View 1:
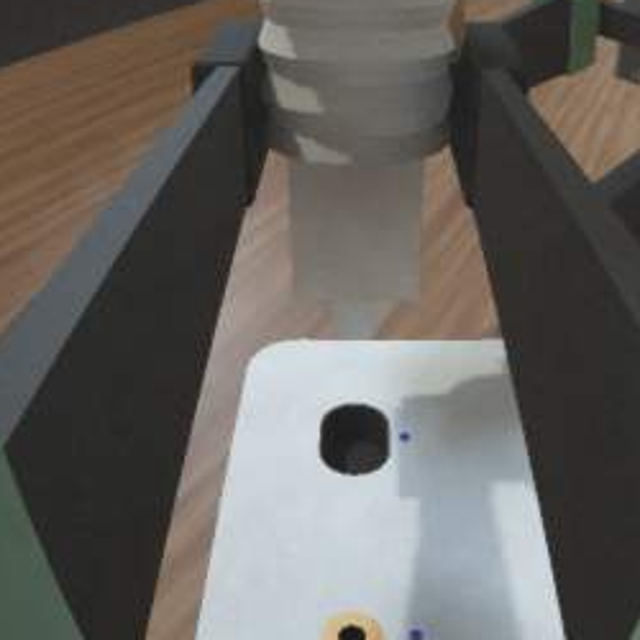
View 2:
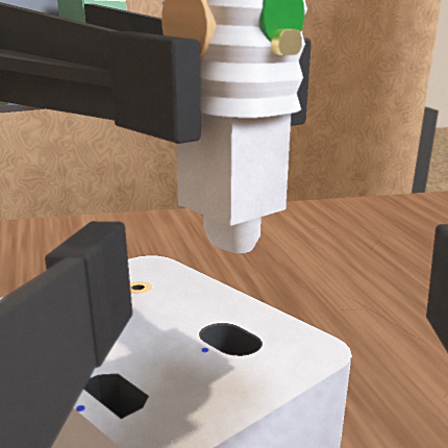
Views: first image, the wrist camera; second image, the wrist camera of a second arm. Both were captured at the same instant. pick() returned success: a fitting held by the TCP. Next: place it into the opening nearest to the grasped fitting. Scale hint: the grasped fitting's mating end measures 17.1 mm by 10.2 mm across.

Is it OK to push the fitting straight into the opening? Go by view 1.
Yes. It's lined up and straight, so push it straight in.
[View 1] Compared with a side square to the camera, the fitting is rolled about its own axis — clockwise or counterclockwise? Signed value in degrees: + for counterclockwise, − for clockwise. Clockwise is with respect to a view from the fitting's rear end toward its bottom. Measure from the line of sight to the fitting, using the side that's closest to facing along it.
0
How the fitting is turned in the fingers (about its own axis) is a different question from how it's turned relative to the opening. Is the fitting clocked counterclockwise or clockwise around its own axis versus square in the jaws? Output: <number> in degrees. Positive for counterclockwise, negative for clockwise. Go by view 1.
0
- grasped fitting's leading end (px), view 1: (355, 317)
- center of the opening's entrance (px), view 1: (354, 437)
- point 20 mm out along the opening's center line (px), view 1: (355, 358)
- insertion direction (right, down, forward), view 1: [-0.01, 0.93, 0.36]
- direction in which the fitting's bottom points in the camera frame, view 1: [-0.01, 0.93, 0.36]
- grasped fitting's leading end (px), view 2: (231, 244)
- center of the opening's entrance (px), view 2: (230, 338)
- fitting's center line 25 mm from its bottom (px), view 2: (232, 150)
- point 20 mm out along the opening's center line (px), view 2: (231, 276)
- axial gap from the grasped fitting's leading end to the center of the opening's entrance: 29.2 mm
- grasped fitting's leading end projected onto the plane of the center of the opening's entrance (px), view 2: (230, 338)
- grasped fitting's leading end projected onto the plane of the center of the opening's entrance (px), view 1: (354, 437)
